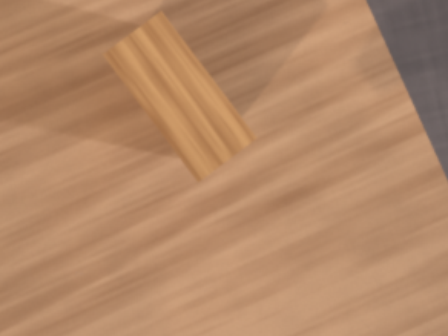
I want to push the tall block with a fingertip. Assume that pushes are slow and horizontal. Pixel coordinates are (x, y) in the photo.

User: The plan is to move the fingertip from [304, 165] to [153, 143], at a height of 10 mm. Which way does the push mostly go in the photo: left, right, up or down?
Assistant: left

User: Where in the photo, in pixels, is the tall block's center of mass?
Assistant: [177, 95]

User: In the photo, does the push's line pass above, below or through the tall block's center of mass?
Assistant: Below it

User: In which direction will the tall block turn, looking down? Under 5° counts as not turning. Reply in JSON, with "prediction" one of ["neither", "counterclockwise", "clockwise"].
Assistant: {"prediction": "clockwise"}
